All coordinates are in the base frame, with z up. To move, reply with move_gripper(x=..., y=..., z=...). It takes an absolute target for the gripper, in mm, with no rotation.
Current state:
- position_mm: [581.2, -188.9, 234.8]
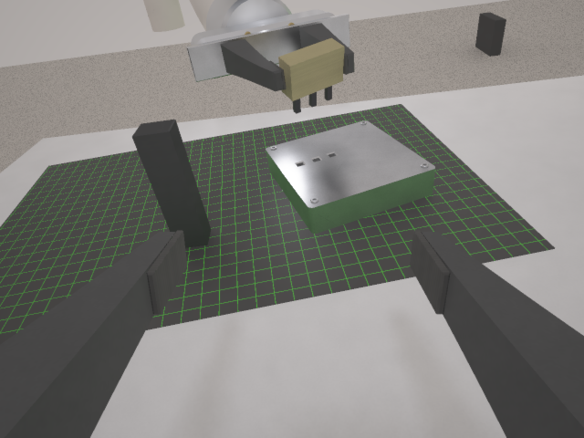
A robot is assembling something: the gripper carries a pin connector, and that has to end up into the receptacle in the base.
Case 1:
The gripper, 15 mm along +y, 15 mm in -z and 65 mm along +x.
move_gripper(x=646.2, y=-173.9, z=219.8)
